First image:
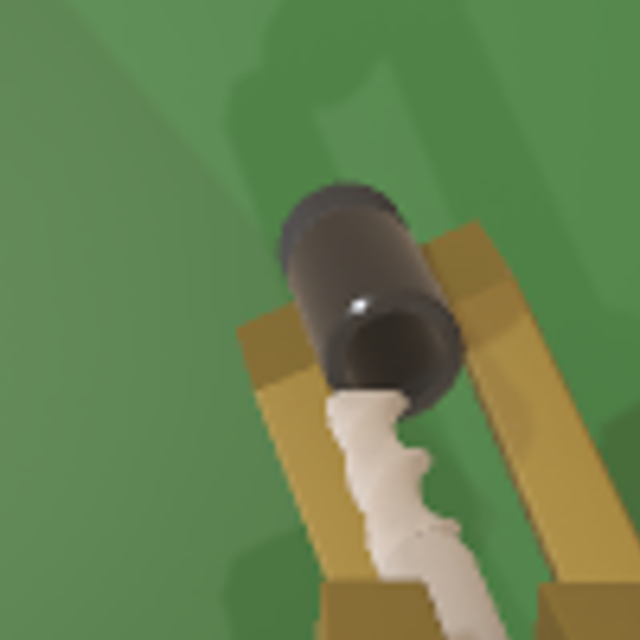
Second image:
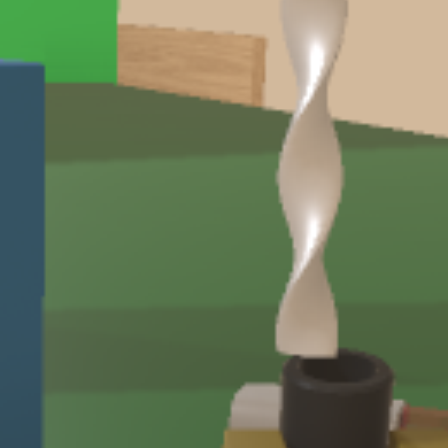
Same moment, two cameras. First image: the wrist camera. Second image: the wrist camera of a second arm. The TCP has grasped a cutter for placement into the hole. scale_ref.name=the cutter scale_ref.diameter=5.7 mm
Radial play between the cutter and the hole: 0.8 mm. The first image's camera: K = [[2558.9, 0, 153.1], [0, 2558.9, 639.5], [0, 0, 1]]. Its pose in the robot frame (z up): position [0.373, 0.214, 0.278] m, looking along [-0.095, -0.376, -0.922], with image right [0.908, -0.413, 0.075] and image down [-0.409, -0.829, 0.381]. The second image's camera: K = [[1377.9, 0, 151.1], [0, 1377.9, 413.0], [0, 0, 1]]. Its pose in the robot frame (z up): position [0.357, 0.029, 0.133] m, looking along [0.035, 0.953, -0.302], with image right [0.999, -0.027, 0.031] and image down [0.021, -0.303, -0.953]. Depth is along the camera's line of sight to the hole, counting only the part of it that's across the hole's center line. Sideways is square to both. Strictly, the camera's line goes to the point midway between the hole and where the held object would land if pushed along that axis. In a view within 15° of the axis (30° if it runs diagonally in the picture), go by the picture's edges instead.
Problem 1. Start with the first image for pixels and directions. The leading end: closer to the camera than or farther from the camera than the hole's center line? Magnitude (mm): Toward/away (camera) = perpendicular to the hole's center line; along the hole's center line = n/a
2 mm farther
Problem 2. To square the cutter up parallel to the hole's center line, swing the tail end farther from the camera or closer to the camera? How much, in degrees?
10° farther
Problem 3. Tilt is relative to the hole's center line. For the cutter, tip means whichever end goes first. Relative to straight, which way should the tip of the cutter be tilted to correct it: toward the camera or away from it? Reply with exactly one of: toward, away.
toward
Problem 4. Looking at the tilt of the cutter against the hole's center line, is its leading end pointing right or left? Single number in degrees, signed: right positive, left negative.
0
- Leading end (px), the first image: (365, 406)
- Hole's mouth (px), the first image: (394, 358)
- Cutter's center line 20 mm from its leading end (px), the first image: (396, 488)
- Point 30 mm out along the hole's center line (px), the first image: (481, 547)
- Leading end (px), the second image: (306, 353)
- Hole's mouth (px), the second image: (338, 367)
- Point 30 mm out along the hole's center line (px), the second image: (360, 40)
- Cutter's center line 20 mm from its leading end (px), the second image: (311, 131)
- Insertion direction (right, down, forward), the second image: [-0.01, 0.91, 0.42]
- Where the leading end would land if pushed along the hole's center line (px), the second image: (305, 373)
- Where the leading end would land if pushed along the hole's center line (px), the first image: (360, 394)
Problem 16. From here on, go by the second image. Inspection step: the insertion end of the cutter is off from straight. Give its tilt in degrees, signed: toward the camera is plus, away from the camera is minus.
10°
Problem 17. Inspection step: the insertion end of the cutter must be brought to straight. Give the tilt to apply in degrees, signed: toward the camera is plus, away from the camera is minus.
-10°
